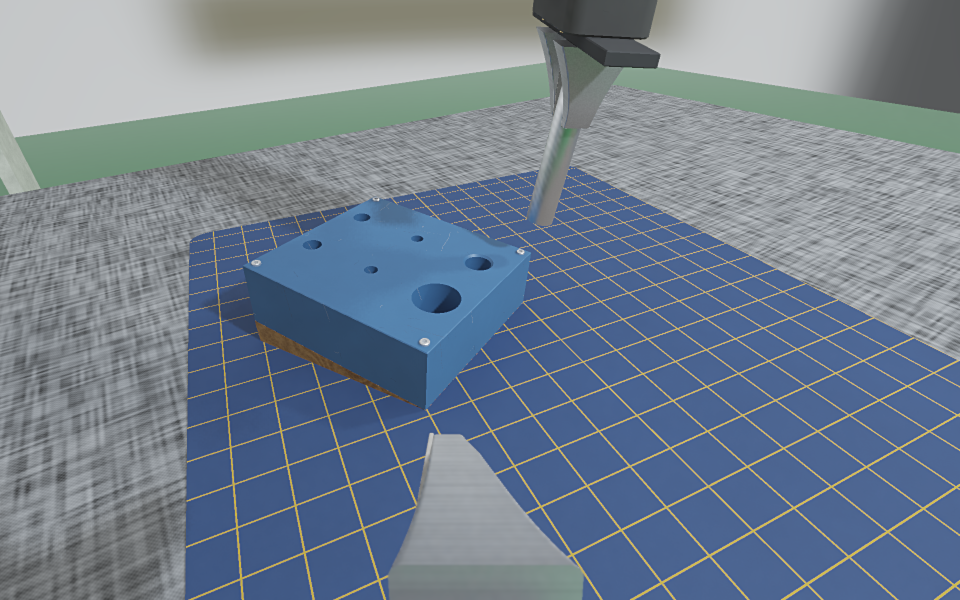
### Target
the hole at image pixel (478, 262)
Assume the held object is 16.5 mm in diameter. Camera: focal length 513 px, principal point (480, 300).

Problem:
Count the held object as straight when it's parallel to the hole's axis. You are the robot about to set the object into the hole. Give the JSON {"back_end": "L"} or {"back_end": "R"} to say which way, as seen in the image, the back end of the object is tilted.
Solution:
{"back_end": "R"}

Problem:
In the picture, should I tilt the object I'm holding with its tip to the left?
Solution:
No

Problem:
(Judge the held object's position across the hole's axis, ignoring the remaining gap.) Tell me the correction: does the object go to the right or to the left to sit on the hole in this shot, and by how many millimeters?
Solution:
To the left, 34.6 millimeters

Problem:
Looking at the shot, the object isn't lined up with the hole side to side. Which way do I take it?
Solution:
Left

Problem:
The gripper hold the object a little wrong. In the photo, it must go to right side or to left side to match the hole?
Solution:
Left side

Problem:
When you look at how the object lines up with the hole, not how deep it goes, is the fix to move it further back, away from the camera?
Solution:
No
